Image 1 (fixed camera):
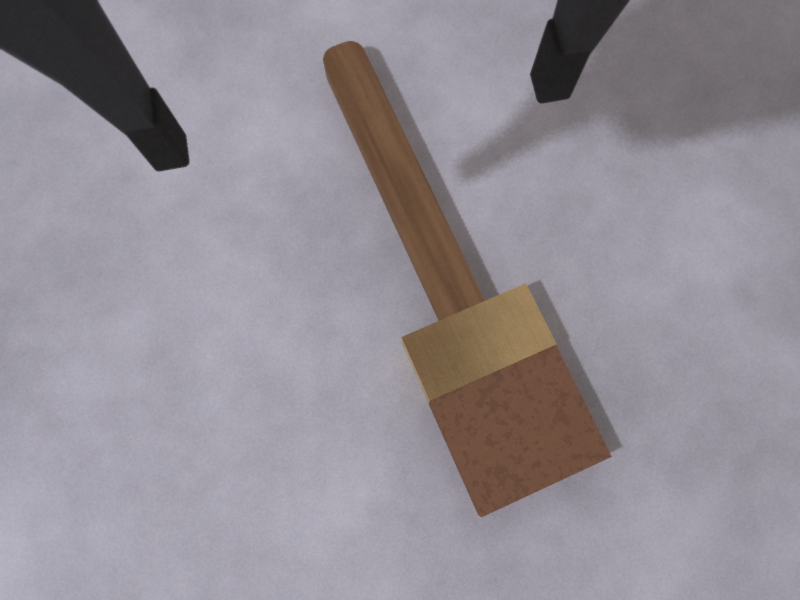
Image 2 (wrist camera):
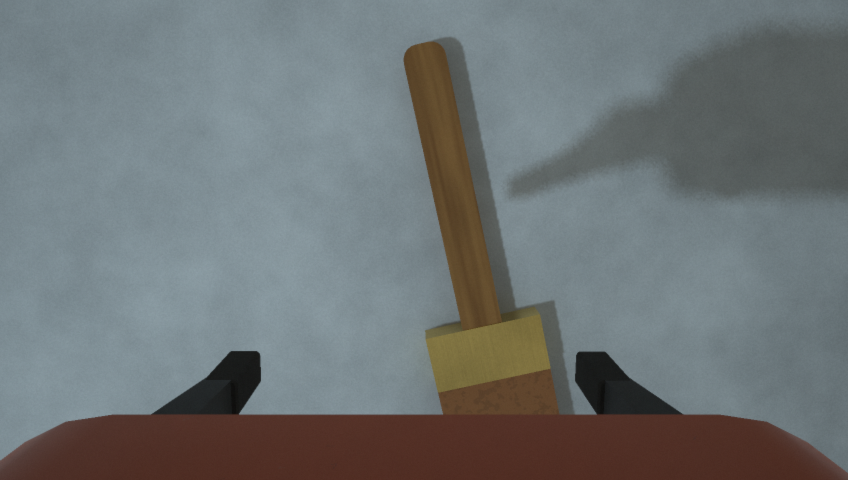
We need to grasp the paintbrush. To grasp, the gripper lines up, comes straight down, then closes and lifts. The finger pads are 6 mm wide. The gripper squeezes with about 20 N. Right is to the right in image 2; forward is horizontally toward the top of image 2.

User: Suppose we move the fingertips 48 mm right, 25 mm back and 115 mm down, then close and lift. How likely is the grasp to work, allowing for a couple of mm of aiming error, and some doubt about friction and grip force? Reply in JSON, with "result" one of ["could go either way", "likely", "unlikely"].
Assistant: {"result": "could go either way"}

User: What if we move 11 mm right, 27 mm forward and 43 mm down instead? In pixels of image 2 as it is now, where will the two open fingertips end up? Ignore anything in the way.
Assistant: (326, 236) and (576, 237)

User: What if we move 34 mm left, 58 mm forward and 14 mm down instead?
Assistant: (132, 132) and (437, 134)
